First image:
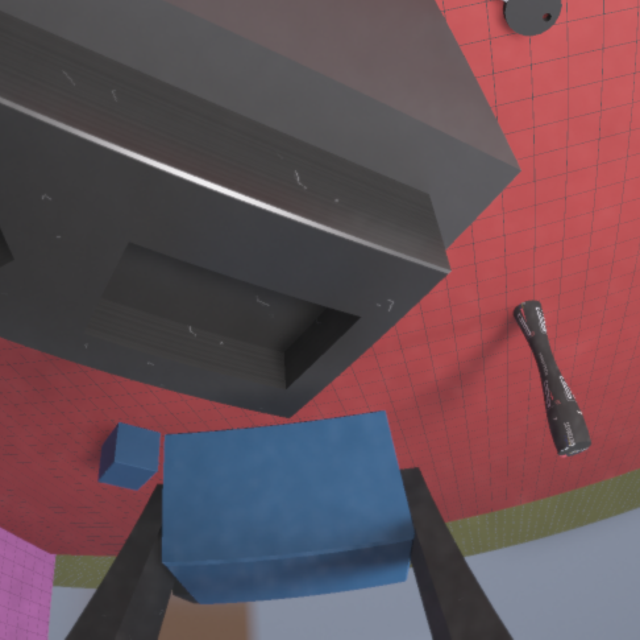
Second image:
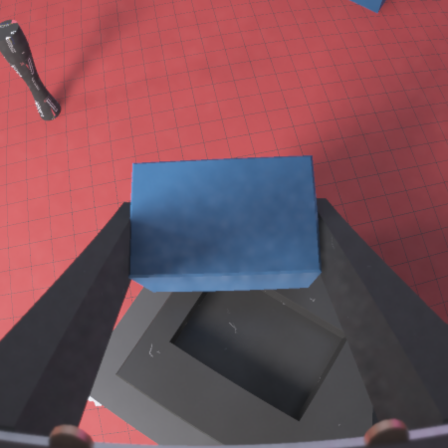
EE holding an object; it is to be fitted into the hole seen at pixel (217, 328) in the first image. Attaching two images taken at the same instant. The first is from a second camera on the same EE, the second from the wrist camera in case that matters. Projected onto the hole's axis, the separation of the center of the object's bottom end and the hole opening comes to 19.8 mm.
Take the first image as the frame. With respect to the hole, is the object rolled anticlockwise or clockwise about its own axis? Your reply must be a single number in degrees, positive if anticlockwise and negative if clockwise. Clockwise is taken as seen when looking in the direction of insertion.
+33
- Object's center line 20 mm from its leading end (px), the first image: (289, 525)
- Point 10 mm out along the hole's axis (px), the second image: (262, 337)
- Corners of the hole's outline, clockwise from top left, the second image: (223, 259), (349, 334), (299, 421), (169, 341)
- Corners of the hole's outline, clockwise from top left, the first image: (128, 241), (361, 316), (285, 389), (83, 333)
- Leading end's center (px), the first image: (281, 456)
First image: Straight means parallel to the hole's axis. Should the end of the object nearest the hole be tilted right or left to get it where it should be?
right
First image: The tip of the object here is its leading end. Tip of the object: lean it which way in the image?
Right
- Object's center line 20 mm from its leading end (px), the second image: (225, 227)
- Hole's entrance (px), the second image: (260, 339)
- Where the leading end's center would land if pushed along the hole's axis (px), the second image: (228, 257)
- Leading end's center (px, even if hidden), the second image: (228, 241)
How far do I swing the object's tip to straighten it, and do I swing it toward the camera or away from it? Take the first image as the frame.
5°, toward the camera
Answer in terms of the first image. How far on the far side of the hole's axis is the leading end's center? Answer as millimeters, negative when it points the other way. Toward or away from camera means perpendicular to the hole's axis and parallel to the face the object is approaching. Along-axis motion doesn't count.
+30.6
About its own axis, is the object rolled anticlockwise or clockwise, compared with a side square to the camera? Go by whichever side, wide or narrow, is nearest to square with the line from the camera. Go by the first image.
Anticlockwise
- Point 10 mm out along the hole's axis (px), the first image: (216, 363)
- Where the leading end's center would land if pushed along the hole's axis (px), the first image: (278, 391)
